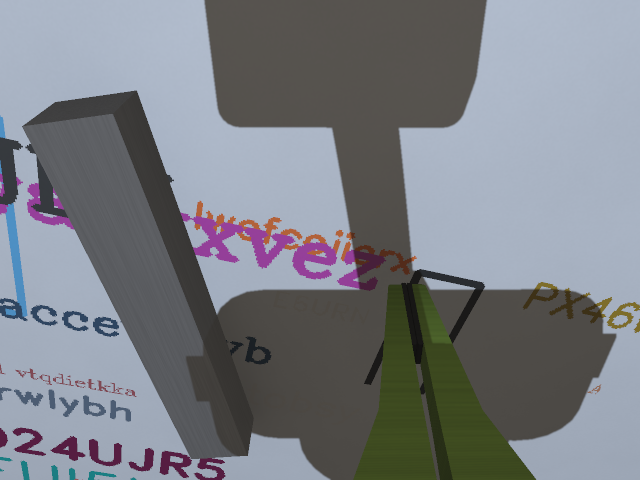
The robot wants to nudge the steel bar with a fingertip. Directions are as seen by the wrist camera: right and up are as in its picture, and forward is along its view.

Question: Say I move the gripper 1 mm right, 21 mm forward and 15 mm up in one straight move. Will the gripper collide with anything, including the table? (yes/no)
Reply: yes

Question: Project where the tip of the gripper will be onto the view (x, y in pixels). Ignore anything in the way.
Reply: [396, 241]

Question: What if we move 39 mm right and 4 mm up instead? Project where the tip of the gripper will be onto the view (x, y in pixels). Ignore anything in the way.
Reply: [541, 280]

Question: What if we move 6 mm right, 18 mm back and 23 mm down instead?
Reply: [439, 389]

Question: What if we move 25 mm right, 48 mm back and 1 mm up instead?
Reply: [576, 315]
